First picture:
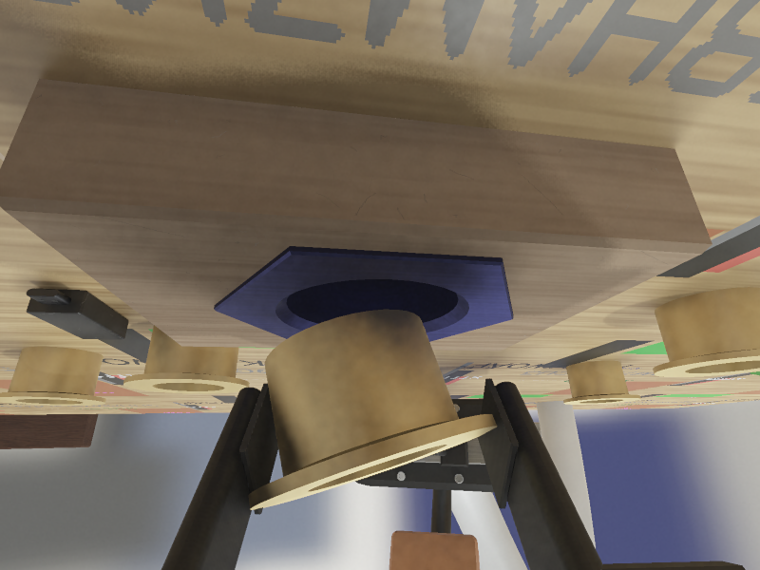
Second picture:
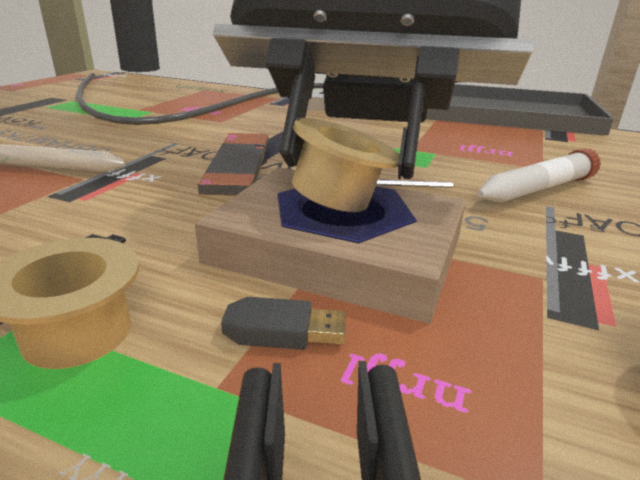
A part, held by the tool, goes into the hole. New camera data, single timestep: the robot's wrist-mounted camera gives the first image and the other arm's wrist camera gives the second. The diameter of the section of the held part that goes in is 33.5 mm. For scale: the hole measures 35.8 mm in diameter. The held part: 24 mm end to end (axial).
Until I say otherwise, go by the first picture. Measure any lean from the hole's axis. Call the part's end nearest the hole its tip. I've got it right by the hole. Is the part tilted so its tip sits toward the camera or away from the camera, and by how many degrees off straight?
Tip away from the camera, 7°
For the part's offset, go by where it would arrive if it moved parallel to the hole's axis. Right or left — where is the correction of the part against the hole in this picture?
Right
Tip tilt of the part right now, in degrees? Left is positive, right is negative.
+15°
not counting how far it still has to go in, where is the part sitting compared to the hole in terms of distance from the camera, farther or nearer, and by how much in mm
farther, 2.6 mm
